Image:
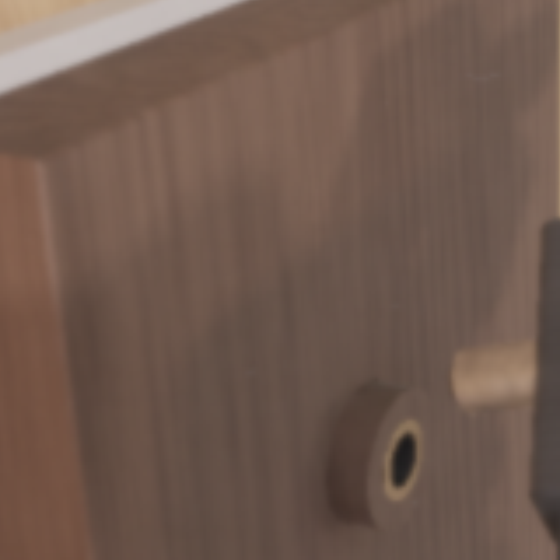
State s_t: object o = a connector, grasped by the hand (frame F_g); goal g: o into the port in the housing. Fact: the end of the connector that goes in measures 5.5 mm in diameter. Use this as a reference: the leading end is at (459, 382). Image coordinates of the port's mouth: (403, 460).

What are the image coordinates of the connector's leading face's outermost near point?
(448, 380)
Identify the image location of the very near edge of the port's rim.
(390, 458)
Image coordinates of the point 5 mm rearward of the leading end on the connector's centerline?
(513, 375)
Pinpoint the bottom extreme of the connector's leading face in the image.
(460, 405)
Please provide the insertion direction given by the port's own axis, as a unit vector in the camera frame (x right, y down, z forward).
[-0.95, -0.15, 0.27]
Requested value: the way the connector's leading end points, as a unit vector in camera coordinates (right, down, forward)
[-0.94, 0.13, 0.32]
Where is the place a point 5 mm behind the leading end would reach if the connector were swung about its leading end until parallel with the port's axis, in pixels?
(515, 392)
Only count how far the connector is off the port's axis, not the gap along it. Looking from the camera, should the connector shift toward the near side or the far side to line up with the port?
Far side
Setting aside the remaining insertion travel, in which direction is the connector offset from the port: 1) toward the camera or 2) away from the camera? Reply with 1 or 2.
1
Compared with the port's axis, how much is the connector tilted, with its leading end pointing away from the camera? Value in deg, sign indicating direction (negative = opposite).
6.0
